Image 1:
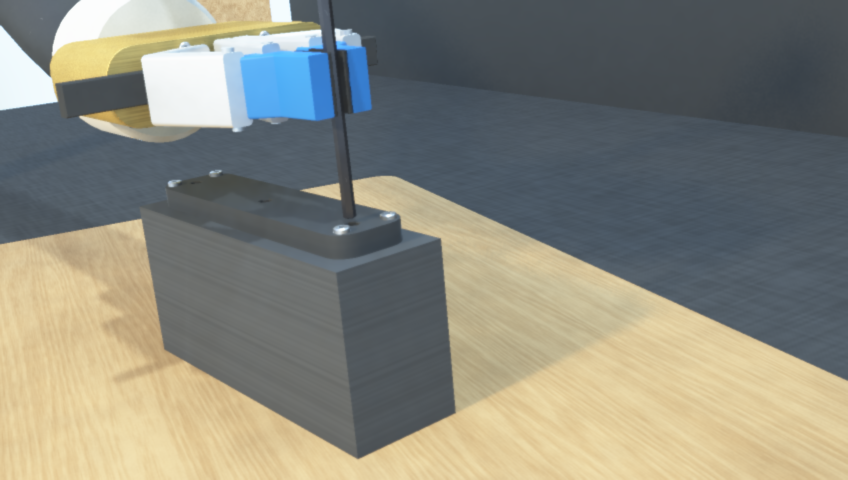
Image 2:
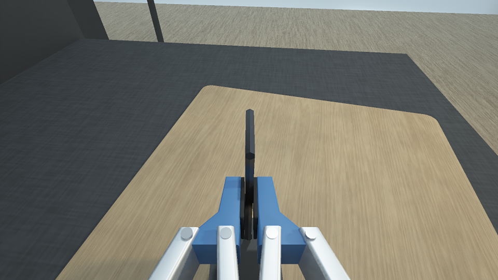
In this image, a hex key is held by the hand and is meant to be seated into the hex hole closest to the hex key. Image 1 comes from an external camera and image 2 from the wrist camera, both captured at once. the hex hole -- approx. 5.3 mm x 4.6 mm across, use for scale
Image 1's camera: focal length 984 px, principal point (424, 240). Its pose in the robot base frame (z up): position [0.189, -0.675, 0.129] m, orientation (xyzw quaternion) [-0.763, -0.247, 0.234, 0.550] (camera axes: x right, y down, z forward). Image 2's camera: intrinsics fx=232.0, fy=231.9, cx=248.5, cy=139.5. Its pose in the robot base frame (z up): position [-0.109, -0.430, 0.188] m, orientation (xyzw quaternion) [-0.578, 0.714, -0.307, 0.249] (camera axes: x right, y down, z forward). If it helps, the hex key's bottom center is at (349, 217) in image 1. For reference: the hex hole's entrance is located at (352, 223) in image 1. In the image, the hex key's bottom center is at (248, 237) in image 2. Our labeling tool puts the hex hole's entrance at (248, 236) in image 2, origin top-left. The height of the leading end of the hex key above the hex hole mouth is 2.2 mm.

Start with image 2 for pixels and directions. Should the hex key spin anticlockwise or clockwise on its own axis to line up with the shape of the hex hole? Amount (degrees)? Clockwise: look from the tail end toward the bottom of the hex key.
Hard to tell from this view: somewhere between 14 deg clockwise and 16 deg anticlockwise. A closer look or another angle would help.
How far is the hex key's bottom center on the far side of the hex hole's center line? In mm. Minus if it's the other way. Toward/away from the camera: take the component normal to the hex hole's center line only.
-1.2
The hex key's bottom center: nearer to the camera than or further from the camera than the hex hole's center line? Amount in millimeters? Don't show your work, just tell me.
Nearer, 1.2 mm
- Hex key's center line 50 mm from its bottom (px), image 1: (332, 72)
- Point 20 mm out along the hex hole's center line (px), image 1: (346, 167)
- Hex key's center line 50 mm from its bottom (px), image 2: (249, 191)
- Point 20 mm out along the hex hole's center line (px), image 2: (247, 221)
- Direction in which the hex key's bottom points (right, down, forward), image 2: [-0.01, 0.73, 0.68]
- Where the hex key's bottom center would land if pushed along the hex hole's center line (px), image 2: (248, 238)
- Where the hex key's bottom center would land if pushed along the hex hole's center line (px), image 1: (350, 223)
